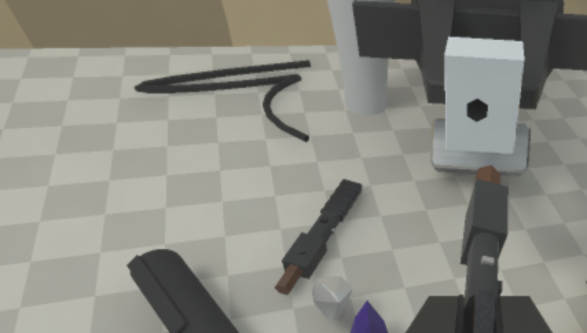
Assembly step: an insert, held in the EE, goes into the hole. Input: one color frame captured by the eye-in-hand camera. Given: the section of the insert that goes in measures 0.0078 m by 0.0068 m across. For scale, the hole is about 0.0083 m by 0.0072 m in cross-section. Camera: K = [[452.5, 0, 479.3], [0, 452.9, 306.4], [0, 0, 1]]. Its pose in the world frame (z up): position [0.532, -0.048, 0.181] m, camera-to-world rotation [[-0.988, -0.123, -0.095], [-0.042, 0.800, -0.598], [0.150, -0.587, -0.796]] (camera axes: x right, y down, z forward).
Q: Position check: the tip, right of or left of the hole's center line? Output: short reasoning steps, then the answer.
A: Tip at (487, 176), hole at (477, 110)
Gap along the axis ≈ 34.1 mm
Pushed straight in, it lands at (489, 121)
Its miss has a component of 12.9 px right
Scale that way ≈ 2.93 px/mm
Offset = 12.9 / 2.93 = 4.4 mm
Final answer: Right
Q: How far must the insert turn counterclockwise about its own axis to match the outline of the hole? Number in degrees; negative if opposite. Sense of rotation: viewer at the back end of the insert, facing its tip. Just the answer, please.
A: 12
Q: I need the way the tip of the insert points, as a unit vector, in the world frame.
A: [-0.02, -0.99, -0.10]
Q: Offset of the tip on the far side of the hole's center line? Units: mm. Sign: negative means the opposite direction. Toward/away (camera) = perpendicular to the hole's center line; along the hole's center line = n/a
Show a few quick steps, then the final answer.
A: Tip at (487, 176), hole at (477, 110)
Gap along the axis ≈ 34.1 mm
Pushed straight in, it lands at (489, 121)
Its miss has a component of 10.2 px farther from the camera
Scale that way ≈ 2.88 px/mm
Offset = 10.2 / 2.88 = 3.5 mm
Final answer: 3.5
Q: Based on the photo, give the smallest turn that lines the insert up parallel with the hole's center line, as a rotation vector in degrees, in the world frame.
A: [-1, 0, 1]
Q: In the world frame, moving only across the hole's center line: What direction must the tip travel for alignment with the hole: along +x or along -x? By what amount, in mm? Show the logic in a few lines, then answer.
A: Move right ≈ -4.4 mm, along [-0.99, -0.01, 0.11]
Move farther from the camera ≈ -3.5 mm, along [-0.11, 0.09, -0.99]
x: -4.4 × -0.99 + -3.5 × -0.11 = 4.7 mm
Final answer: +x, 4.7 mm
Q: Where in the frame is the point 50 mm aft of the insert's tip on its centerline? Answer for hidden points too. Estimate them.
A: (480, 298)
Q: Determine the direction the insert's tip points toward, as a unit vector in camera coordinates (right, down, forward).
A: [0.05, -0.73, 0.68]
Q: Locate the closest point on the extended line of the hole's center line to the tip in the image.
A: (473, 164)
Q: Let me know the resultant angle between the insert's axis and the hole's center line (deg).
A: 1°
